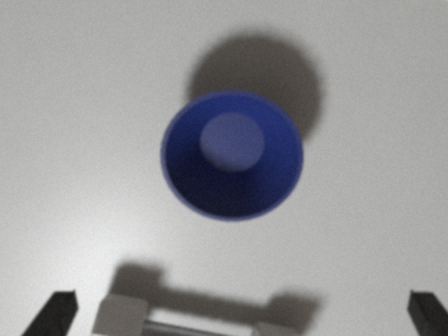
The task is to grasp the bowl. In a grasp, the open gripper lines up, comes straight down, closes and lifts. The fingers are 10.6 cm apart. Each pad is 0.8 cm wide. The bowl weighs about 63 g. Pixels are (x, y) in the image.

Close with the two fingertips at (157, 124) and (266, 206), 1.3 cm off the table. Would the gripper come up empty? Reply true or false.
false
